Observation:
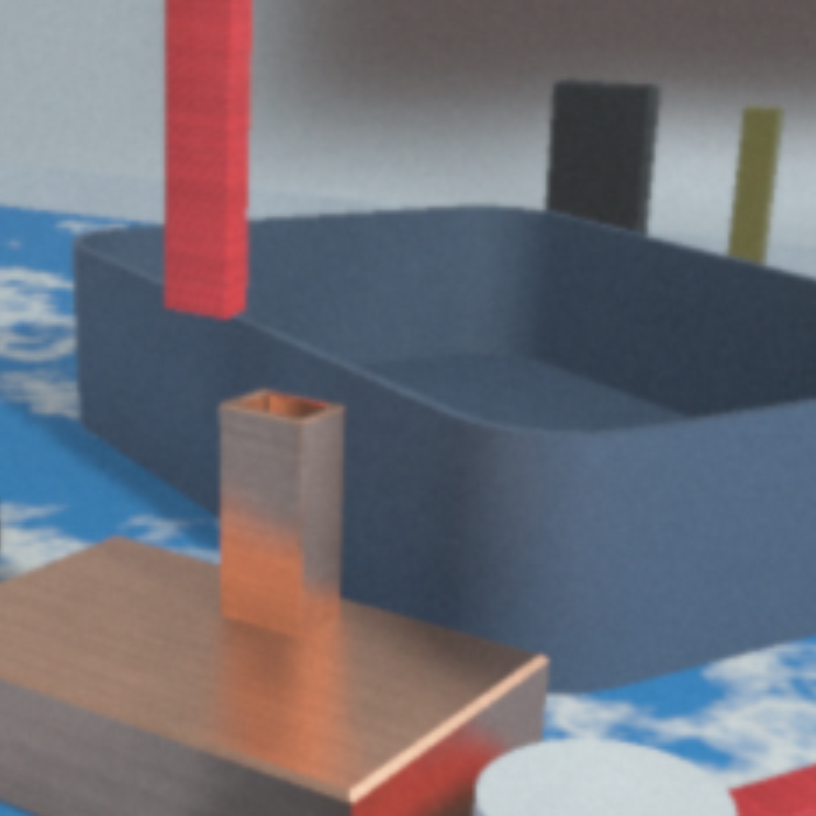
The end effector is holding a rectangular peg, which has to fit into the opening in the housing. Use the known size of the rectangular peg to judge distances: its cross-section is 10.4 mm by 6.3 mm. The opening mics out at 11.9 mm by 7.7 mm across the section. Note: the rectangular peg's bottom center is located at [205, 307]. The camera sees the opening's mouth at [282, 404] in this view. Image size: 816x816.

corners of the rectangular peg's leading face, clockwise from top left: [164, 307], [185, 297], [246, 308], [226, 318]
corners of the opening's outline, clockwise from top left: [234, 403], [265, 392], [330, 406], [299, 417]
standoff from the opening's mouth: 12.5 mm
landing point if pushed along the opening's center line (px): [206, 389]
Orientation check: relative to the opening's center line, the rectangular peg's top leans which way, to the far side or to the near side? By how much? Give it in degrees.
near side, 3°
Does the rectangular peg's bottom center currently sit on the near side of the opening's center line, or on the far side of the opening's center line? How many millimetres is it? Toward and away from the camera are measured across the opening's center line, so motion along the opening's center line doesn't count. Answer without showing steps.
far side, 8.1 mm
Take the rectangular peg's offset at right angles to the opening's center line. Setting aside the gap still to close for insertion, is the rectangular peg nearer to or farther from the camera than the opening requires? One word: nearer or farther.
farther
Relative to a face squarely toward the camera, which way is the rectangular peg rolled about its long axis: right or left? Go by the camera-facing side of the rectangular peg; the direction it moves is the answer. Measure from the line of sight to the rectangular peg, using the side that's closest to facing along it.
left
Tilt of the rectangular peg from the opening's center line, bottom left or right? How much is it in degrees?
left, 1°
